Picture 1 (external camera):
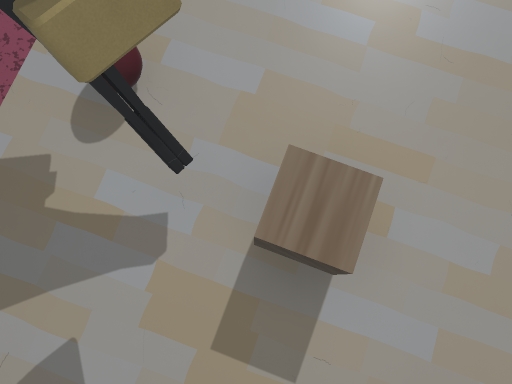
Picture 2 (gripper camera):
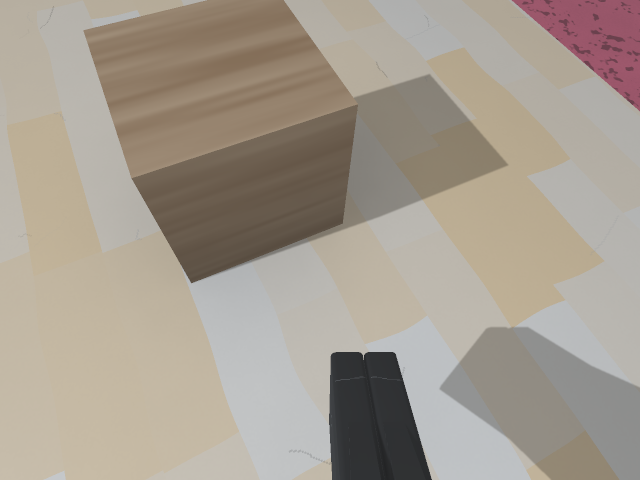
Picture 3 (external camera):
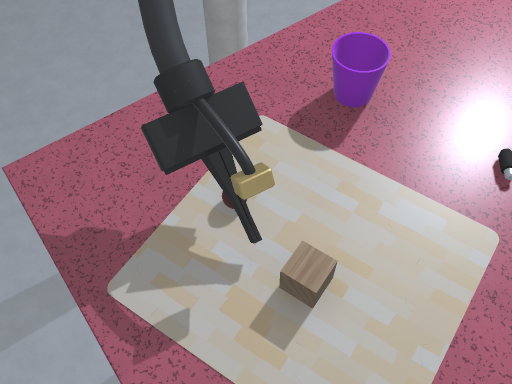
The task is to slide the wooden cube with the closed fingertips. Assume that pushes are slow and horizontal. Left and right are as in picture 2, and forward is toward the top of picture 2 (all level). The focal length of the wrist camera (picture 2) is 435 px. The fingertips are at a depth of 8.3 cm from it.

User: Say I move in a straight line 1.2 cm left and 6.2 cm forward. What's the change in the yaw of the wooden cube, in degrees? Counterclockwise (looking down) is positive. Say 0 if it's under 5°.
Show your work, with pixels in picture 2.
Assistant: The push goes from (361, 387) to (303, 141).
In picture 2, it goes mostly up.
The center of mass is at (230, 139). Projected to the push's height, it's at (225, 120).
The push's line passes right of the center of mass.
Pushing up, right of the center of mass, turns it counterclockwise.
Answer: 18
